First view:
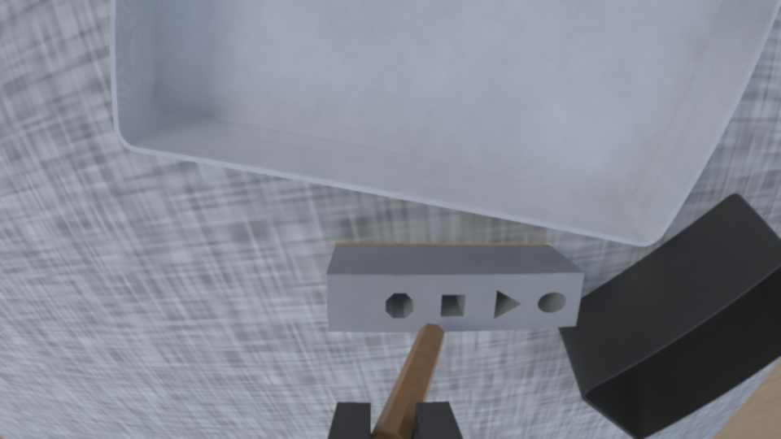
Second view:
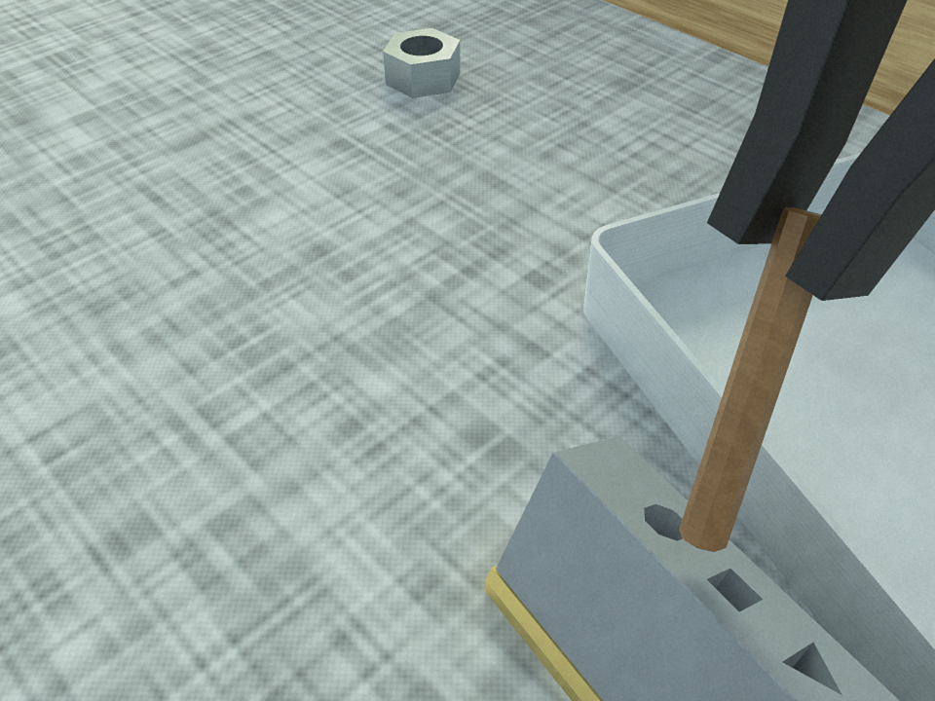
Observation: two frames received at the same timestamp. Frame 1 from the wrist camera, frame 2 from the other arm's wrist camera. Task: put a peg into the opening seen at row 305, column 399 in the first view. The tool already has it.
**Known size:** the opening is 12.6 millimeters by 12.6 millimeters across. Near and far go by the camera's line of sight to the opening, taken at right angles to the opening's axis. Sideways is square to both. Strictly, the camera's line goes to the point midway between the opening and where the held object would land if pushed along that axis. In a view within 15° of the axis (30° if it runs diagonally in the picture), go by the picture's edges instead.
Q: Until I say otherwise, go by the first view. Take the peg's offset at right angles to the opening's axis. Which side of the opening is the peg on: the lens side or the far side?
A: the far side
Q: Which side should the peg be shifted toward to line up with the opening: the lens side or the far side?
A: the lens side
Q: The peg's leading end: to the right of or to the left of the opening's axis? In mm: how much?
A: right, 11.9 mm
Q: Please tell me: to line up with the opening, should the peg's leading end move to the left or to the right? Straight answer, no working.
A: left
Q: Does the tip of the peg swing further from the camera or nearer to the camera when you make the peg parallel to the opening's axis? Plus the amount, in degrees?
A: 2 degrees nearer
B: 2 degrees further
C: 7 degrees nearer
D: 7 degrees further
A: C
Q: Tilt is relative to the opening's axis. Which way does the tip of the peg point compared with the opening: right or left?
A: Right
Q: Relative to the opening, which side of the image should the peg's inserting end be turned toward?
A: Left
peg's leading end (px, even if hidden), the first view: x=432, y=334
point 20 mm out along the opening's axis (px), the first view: x=401, y=325
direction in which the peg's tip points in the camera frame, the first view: [0.23, -0.14, 0.96]
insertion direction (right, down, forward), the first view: [-0.03, -0.22, 0.97]
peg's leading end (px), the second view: x=701, y=540
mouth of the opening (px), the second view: x=666, y=522
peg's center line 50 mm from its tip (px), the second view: x=765, y=349
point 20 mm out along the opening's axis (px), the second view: x=700, y=466
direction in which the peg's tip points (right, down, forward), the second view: [-0.22, 0.93, 0.28]
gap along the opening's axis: 10.4 mm
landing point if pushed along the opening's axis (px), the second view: x=682, y=569
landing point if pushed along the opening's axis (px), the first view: x=429, y=324
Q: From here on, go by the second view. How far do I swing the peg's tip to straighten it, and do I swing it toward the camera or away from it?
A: 9°, away from the camera
